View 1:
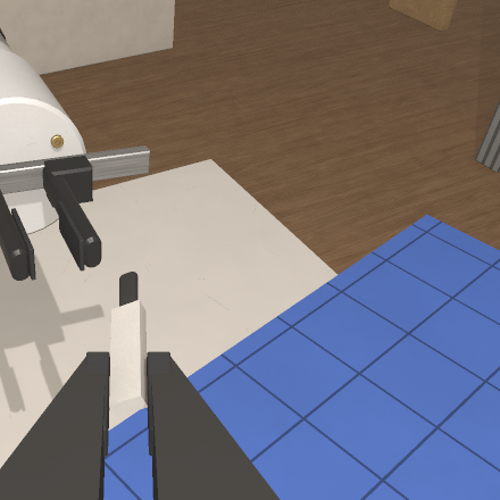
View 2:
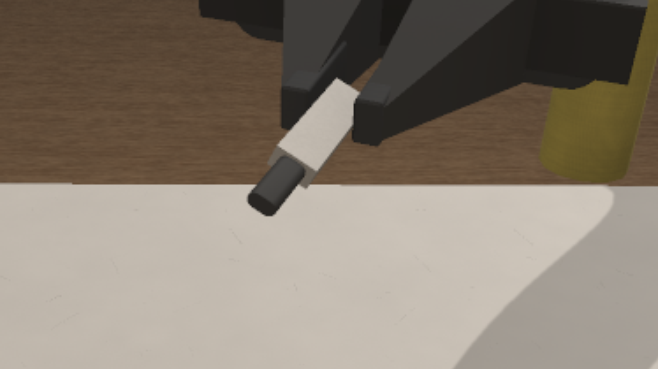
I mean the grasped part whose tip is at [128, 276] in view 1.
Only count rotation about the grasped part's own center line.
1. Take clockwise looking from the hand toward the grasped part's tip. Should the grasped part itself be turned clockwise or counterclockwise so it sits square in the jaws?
clockwise
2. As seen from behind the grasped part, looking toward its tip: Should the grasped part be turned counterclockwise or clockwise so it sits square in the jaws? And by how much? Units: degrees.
25 degrees clockwise
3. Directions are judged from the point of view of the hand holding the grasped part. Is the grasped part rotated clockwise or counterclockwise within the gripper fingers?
counterclockwise
